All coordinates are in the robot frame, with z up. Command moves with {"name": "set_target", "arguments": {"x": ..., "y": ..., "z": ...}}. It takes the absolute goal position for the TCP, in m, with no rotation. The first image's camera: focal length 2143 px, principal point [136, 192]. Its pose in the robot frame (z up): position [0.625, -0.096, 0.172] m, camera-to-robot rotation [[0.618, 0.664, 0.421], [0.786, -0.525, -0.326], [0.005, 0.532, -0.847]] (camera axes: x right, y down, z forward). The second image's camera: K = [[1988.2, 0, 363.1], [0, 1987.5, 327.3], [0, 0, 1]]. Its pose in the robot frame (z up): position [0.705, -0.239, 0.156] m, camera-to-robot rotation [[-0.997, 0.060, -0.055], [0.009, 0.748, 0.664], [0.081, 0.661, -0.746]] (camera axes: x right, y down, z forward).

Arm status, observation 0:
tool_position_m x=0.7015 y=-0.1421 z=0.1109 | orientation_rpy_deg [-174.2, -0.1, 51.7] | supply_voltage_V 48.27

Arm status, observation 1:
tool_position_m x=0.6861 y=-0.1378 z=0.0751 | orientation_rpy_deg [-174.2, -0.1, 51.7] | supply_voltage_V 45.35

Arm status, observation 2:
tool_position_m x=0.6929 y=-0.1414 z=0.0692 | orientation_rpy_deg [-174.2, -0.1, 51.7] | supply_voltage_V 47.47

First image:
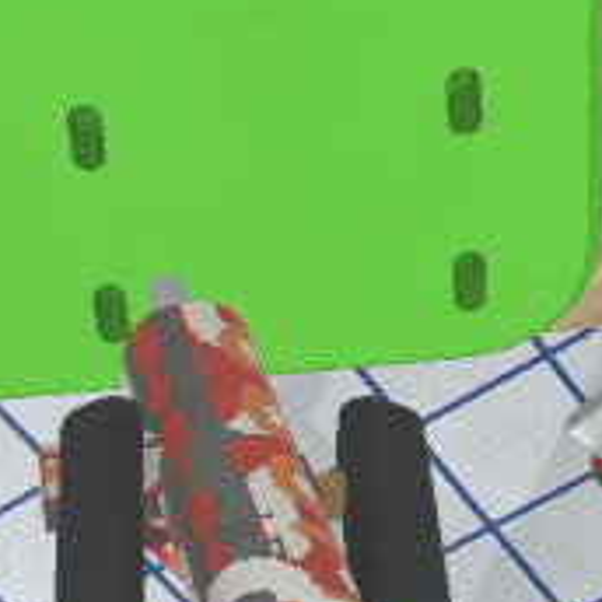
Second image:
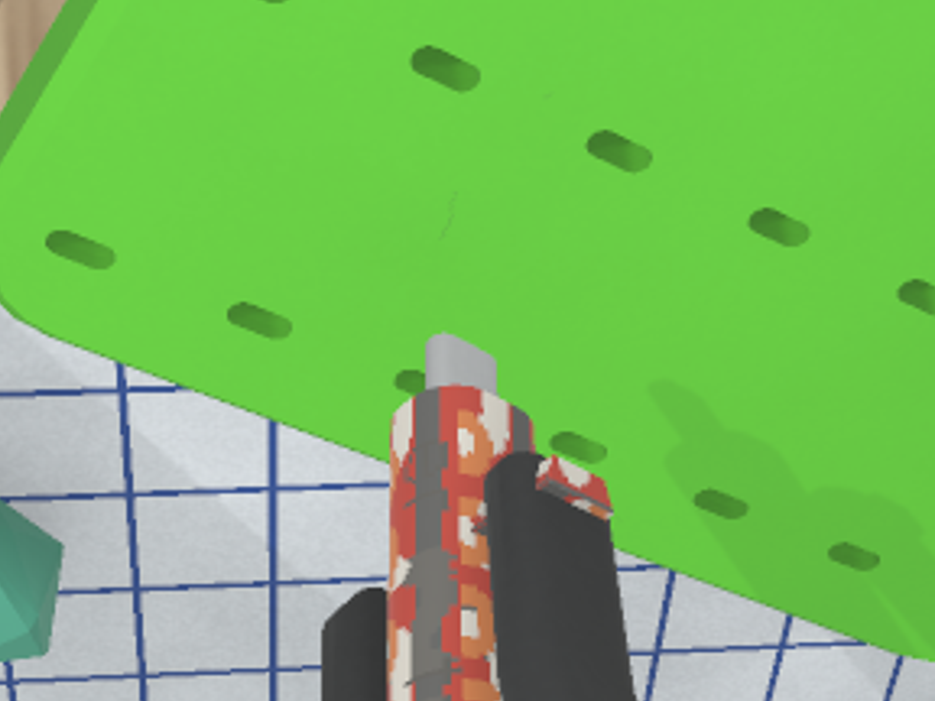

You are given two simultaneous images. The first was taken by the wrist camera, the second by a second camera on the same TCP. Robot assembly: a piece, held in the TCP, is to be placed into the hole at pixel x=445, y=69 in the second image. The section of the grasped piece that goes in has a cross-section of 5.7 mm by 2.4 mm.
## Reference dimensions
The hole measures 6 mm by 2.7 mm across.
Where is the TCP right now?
x=0.6929 y=-0.1414 z=0.0692
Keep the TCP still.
{"name": "set_target", "arguments": {"x": 0.6929, "y": -0.1414, "z": 0.0692}}
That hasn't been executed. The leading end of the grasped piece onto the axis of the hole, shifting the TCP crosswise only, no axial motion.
{"name": "set_target", "arguments": {"x": 0.6912, "y": -0.1473, "z": 0.0692}}
